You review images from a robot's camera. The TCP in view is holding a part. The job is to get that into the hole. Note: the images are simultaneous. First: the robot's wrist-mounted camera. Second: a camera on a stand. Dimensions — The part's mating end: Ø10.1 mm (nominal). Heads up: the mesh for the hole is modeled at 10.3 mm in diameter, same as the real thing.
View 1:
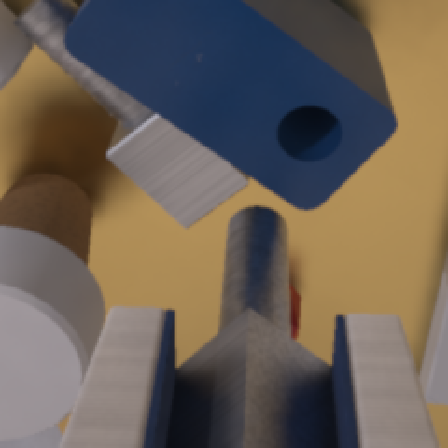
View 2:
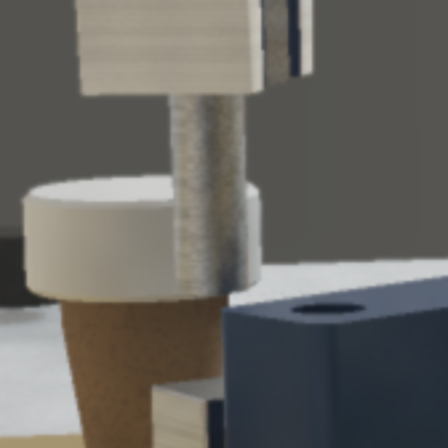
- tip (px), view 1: [257, 230]
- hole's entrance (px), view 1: [309, 133]
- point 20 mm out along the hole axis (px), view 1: [316, 214]
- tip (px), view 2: [212, 289]
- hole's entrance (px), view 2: [328, 308]
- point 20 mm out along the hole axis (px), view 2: [324, 161]
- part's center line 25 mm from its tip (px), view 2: [207, 109]
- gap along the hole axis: 1.4 mm
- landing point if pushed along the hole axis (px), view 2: [213, 300]
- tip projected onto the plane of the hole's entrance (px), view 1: [257, 225]

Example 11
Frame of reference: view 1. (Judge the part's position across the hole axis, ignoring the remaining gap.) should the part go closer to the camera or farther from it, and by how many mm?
closer to the camera, 17.5 mm

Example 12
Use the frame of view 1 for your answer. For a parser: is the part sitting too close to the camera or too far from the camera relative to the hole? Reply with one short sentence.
It is too far from the camera.

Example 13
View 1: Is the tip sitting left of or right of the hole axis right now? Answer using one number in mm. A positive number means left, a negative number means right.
8.7

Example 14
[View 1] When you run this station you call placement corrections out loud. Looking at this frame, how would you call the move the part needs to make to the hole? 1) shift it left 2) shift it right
2

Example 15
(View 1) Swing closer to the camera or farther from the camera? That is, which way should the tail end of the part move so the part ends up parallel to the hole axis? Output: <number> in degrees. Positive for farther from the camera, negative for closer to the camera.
0.0
